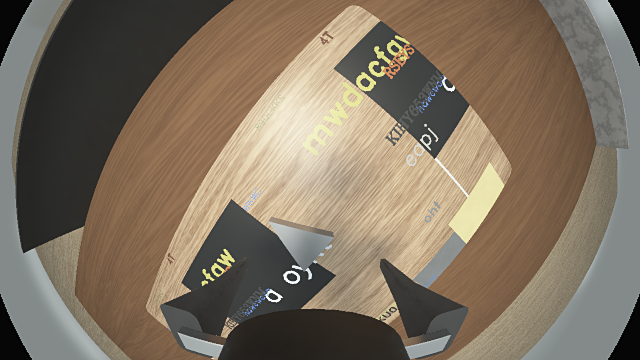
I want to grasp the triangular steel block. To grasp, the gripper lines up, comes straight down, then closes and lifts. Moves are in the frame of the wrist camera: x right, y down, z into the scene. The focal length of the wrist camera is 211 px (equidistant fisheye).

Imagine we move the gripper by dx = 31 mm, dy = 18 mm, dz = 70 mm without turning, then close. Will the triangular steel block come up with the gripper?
No.
